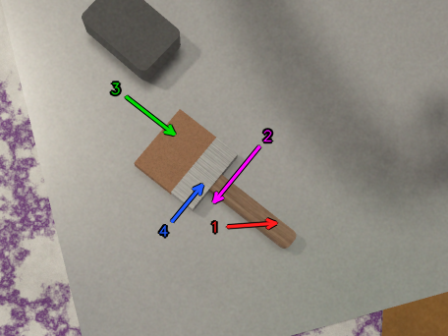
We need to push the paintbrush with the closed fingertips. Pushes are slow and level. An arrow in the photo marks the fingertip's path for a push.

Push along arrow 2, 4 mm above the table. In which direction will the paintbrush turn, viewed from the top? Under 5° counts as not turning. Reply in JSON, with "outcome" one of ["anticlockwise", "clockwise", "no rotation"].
{"outcome": "clockwise"}

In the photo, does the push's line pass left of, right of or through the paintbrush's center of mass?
Right of it

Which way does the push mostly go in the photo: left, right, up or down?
down

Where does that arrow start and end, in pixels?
From [259, 146] to [214, 201]
